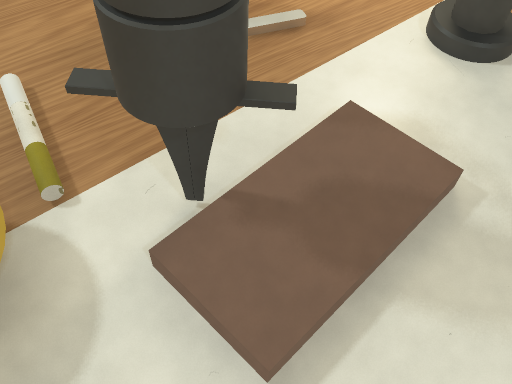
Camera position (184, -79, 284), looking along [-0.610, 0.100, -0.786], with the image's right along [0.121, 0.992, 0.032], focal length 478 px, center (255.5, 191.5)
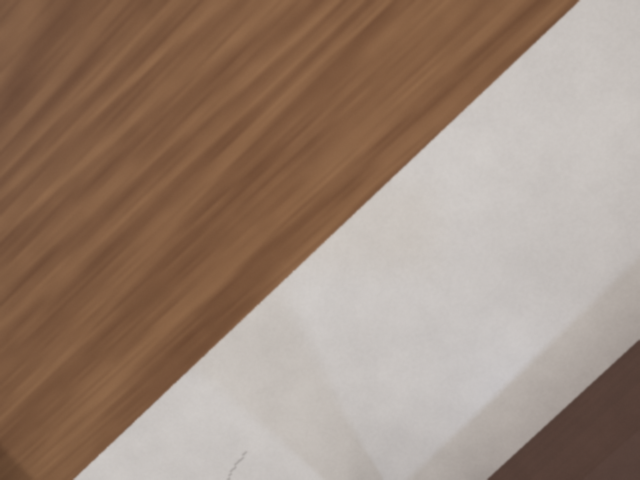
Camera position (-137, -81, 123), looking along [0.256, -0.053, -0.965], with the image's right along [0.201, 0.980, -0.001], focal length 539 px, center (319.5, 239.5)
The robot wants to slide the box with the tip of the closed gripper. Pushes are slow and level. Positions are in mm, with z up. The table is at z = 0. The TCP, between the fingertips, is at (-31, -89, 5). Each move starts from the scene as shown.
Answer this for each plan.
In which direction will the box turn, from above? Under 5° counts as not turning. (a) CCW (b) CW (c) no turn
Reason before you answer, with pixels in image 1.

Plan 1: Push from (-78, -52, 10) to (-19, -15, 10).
Center of mass: (316, 215)
Path: (238, 143) to (298, 199)
Looking along the push, its line passes 1 mm right of the center of mass.
That leaves almost no lever to turn it.
Answer: c

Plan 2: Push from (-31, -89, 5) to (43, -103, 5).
Center of mass: (316, 215)
Path: (195, 198) to (177, 292)
Looking along the push, its line passes 88 mm right of the center of mass.
Pushing on the right turns it counterclockwise.
Answer: a

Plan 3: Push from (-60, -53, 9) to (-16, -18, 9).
Center of mass: (316, 215)
Path: (240, 161) to (294, 203)
Looking along the push, its line passes 3 mm right of the center of mass.
That leaves almost no lever to turn it.
Answer: c

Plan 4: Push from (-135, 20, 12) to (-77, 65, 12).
Center of mass: (316, 215)
Path: (314, 89) to (383, 133)
Looking along the push, its line passes 100 mm left of the center of mass.
Pushing on the left turns it clockwise.
Answer: b

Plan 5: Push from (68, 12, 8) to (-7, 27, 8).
Center of mass: (316, 215)
Path: (364, 309) to (357, 210)
Looking along the push, its line passes 30 mm right of the center of mass.
Pushing on the right turns it counterclockwise.
Answer: a
